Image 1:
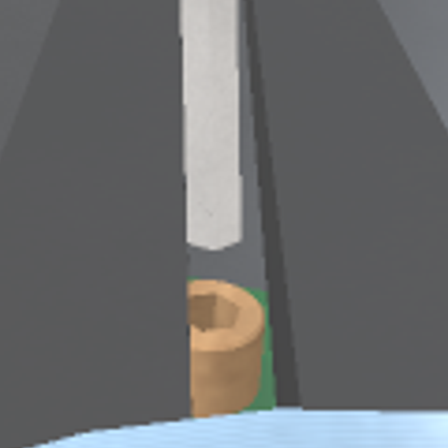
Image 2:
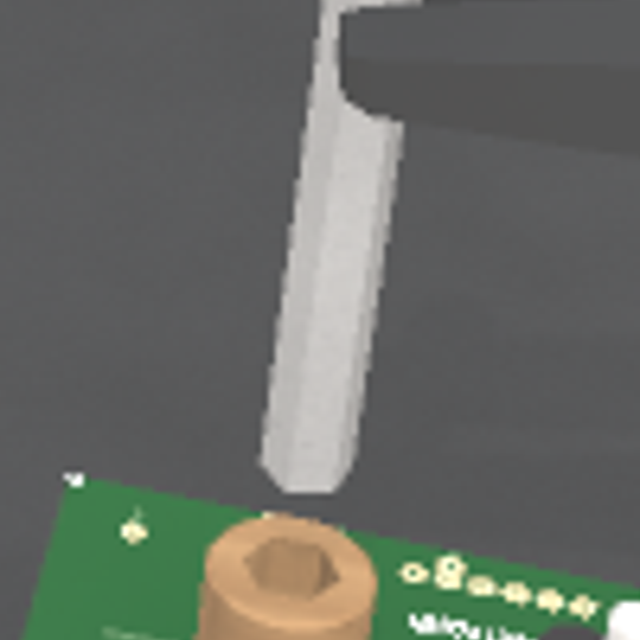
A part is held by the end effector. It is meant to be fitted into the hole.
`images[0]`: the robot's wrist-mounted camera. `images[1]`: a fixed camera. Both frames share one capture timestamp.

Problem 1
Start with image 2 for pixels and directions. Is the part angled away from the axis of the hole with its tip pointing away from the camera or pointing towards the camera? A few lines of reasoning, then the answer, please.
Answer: If it were straight, the part would be seen about 51° from end-on
It's seen about 45° from end-on
Its upper end leans 51 - 45 = 6° towards the camera, so its tip points away from the camera
=> Away

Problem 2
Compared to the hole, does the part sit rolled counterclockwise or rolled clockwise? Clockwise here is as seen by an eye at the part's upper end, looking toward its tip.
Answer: Counterclockwise

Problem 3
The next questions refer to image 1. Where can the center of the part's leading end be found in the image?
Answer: (213, 236)

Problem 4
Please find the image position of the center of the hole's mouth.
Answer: (209, 311)

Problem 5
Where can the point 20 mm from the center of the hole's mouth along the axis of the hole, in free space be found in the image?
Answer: (223, 141)

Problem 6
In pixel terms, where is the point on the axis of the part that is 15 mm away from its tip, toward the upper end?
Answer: (211, 104)

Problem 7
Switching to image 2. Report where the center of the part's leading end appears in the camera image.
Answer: (305, 468)

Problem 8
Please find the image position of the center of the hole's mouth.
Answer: (291, 568)

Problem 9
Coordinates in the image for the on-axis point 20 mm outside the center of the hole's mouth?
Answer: (323, 339)

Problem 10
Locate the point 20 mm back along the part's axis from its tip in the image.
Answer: (336, 252)

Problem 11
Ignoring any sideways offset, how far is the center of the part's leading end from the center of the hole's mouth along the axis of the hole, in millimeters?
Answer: 9.0 mm

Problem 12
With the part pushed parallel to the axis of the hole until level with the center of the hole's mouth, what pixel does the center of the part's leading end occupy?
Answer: (291, 570)

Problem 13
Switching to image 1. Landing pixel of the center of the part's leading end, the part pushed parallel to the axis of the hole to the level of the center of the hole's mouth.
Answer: (207, 311)

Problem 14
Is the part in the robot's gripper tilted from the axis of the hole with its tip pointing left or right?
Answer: Right

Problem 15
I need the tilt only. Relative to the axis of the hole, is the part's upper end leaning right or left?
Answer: Left
